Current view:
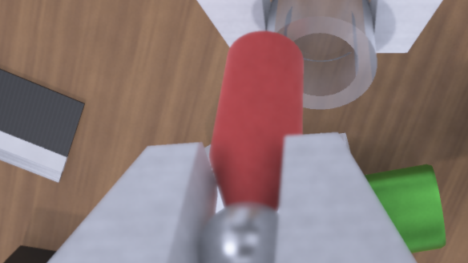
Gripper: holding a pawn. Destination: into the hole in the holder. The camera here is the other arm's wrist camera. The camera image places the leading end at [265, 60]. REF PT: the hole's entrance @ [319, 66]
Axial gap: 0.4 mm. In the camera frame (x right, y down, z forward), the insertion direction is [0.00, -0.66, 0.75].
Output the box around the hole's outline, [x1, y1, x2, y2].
[281, 33, 358, 96]

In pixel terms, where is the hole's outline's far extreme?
[316, 96]

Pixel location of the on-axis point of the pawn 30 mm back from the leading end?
[250, 213]

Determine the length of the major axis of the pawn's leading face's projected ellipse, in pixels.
70 px

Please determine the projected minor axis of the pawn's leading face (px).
55 px

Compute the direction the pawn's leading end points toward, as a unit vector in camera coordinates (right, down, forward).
[-0.02, -0.70, 0.72]

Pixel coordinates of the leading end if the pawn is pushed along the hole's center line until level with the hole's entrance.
[265, 59]

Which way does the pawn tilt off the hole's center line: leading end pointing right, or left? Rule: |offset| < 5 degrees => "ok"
ok

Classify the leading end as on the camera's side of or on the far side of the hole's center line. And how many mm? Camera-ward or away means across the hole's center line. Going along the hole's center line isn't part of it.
camera's side, 0.6 mm

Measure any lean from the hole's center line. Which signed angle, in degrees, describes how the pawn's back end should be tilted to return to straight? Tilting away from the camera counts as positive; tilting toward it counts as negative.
-2°

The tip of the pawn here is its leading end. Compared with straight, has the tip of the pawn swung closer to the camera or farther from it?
closer
